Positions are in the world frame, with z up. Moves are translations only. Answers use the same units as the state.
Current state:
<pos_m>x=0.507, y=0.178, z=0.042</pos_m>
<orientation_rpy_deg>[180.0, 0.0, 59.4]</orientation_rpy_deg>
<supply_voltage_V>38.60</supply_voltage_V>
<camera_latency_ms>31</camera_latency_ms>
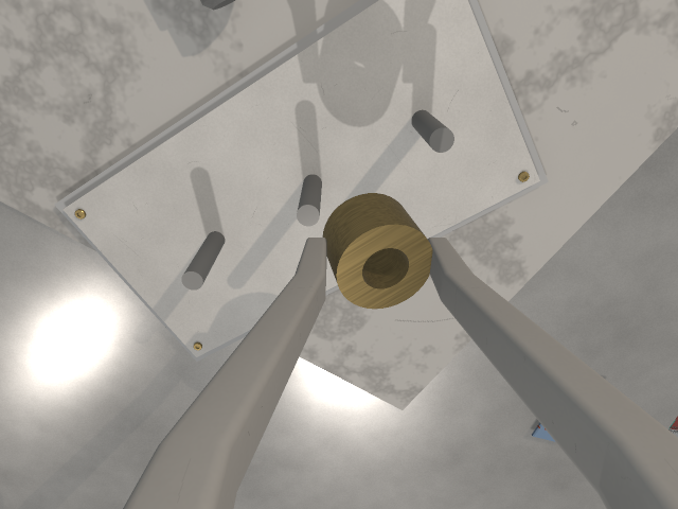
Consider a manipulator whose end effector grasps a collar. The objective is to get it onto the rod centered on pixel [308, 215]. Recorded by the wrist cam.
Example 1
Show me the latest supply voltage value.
38.60 V

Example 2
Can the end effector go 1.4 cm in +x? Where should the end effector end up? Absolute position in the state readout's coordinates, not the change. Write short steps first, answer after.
Now at x=0.507, y=0.178, z=0.042
Move by x=0.014, y=0.000, z=0.000
x: 0.507 + 0.014 = 0.521
y: 0.178 + 0.000 = 0.178
z: 0.042 + 0.000 = 0.042
So: x=0.521, y=0.178, z=0.042
